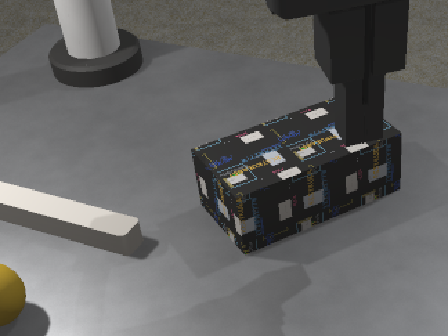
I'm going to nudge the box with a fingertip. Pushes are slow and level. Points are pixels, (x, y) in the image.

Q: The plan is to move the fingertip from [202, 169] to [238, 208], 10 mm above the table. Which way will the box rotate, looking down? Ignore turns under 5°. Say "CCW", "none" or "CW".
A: CCW
